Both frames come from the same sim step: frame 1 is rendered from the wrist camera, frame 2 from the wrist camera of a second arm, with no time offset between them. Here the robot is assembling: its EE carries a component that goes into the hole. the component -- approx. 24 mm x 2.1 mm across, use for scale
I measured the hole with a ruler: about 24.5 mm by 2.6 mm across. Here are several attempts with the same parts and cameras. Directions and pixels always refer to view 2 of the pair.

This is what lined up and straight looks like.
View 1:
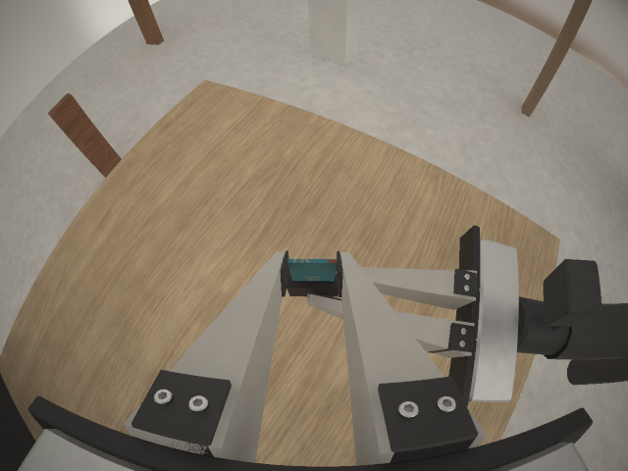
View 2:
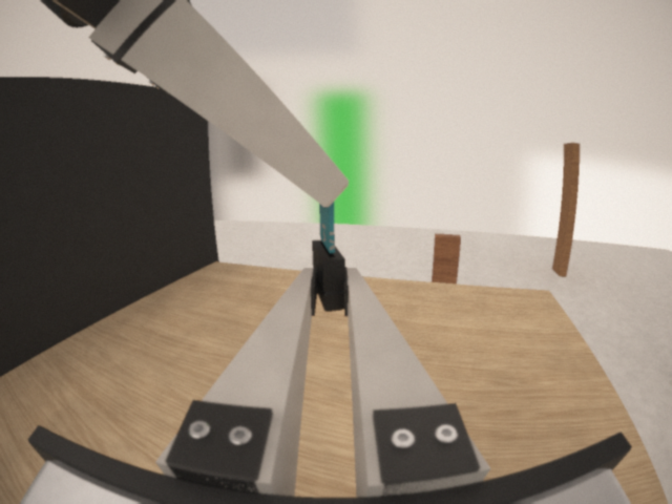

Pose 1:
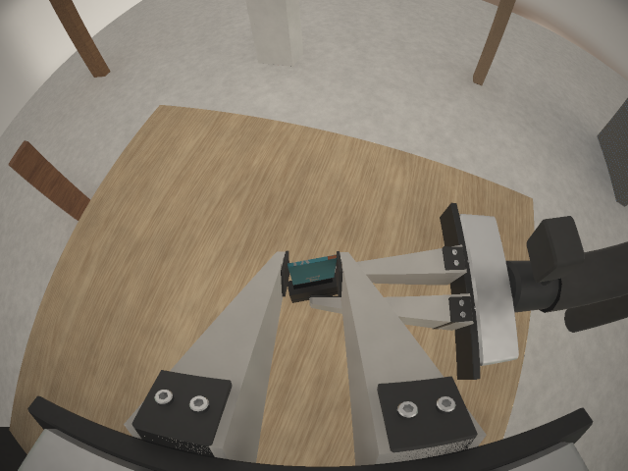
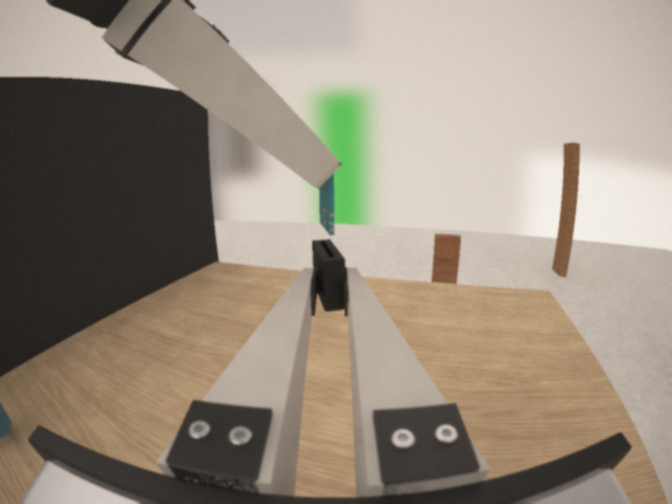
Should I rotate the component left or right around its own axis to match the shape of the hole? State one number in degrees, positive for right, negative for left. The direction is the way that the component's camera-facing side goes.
0
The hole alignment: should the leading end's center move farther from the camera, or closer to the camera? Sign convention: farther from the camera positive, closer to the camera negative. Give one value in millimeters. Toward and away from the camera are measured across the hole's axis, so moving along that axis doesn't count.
0.2
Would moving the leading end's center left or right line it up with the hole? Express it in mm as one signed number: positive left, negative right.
0.0
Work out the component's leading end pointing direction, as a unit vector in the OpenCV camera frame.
[0.01, 0.95, 0.31]

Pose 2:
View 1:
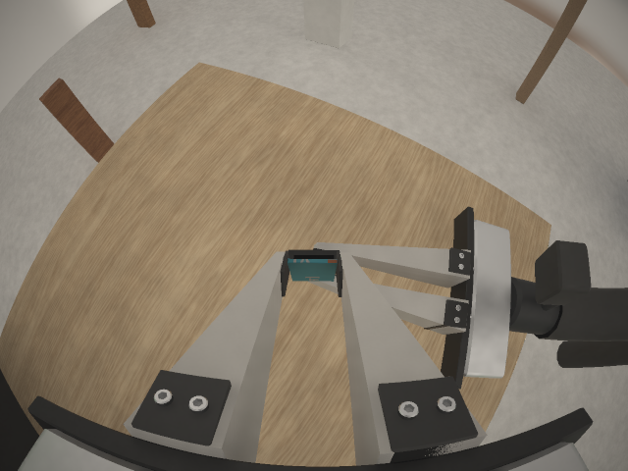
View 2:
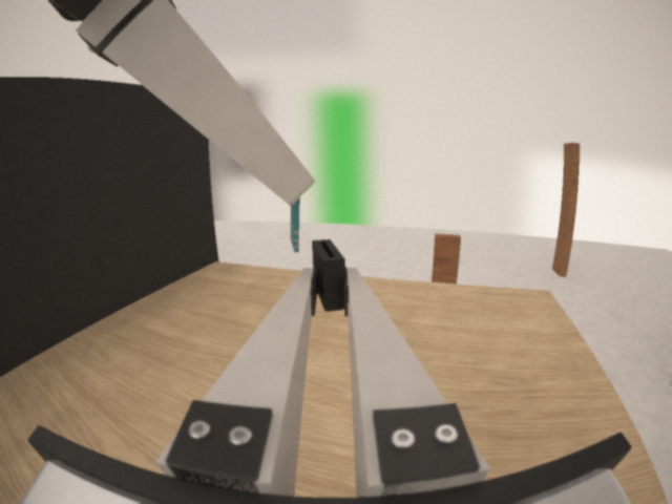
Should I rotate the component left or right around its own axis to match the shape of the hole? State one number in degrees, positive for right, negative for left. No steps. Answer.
1
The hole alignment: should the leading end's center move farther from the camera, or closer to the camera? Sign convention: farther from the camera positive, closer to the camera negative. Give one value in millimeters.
1.5
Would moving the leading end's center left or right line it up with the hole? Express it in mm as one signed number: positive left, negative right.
-14.5
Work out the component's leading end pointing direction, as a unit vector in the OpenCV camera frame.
[-0.04, 0.96, 0.27]

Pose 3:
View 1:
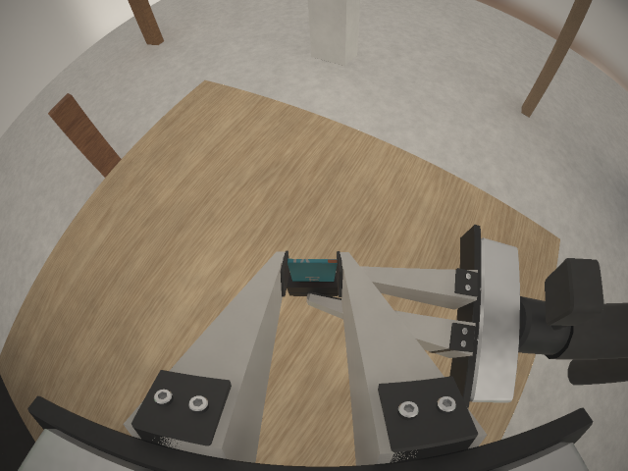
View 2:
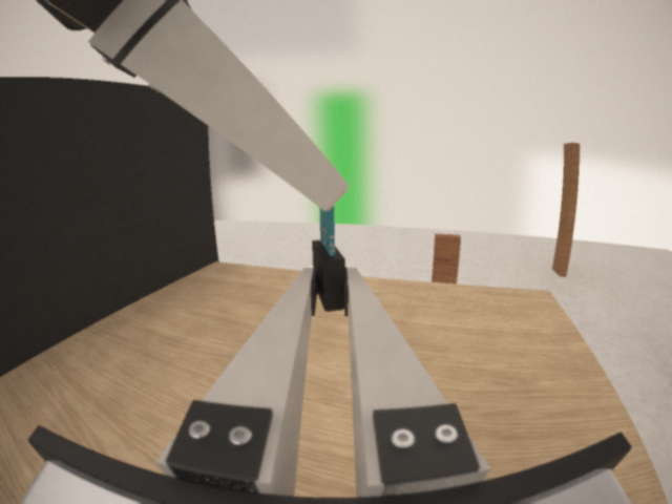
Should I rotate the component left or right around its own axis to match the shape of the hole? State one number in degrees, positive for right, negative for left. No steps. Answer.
0
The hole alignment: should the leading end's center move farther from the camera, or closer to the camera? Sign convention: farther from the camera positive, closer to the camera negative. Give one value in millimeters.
0.0
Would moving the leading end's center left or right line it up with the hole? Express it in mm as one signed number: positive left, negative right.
0.1
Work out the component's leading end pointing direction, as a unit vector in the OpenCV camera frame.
[0.01, 0.95, 0.31]

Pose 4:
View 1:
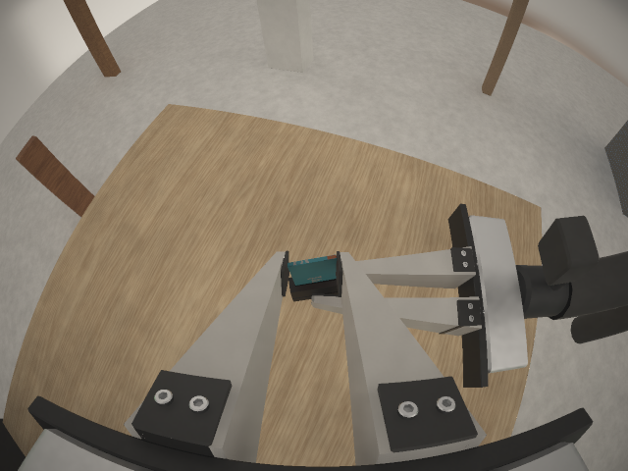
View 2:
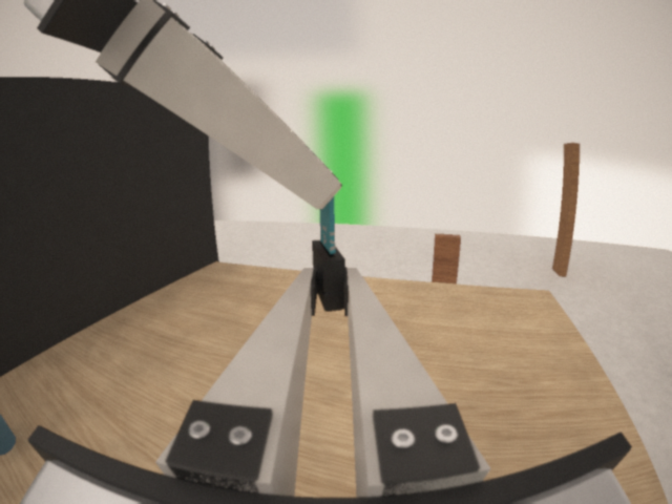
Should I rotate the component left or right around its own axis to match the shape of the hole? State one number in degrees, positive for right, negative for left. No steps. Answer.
0
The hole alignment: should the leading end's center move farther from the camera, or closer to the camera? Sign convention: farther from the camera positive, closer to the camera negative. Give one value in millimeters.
0.0
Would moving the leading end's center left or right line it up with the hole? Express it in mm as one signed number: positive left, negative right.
0.2
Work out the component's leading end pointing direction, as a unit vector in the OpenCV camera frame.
[0.02, 0.96, 0.27]
